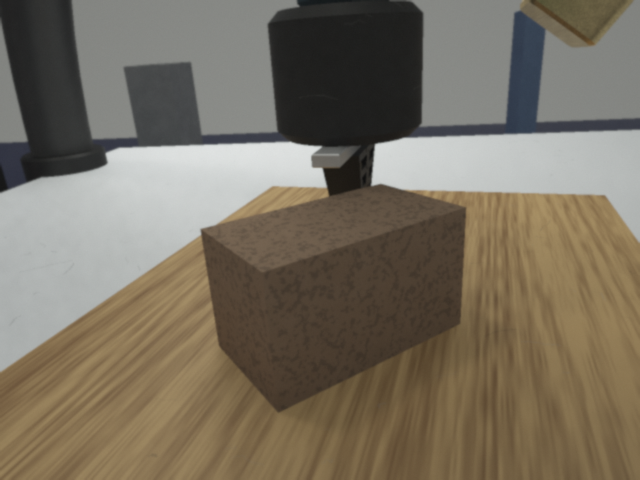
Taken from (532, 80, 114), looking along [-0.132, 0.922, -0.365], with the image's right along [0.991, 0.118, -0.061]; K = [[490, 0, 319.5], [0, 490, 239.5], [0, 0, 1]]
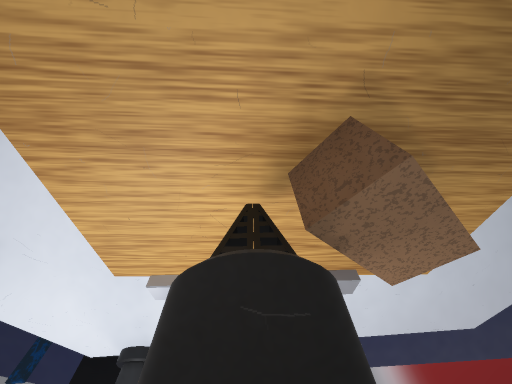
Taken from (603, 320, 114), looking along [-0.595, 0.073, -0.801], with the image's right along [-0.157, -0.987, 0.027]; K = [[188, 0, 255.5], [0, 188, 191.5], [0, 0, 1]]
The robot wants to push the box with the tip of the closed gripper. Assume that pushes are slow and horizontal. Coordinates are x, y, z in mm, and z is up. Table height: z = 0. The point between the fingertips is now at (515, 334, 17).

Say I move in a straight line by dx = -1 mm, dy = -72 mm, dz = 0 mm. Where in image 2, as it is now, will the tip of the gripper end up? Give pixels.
(358, 198)

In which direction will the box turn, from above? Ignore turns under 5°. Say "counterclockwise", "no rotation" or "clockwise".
clockwise
